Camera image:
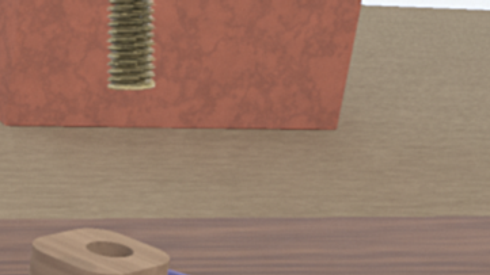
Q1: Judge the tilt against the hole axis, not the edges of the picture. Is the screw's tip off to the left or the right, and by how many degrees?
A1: The right, 8.4°
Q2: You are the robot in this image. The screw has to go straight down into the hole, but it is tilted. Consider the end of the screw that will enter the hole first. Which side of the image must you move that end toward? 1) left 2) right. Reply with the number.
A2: 1
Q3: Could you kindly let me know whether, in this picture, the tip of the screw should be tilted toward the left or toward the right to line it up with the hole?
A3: The tip should be tilted toward the left.
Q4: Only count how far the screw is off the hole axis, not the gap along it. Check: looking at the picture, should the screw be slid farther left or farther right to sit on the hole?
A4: Farther right
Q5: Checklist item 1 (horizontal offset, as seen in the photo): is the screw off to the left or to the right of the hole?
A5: Left
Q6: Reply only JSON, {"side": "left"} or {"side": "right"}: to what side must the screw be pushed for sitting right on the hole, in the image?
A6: {"side": "right"}
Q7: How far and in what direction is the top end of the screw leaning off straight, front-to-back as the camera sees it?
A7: 5.8° away from the camera
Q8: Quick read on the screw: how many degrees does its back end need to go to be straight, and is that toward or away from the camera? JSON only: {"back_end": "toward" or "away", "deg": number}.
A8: {"back_end": "toward", "deg": 5.8}
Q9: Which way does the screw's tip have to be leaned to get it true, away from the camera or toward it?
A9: Away
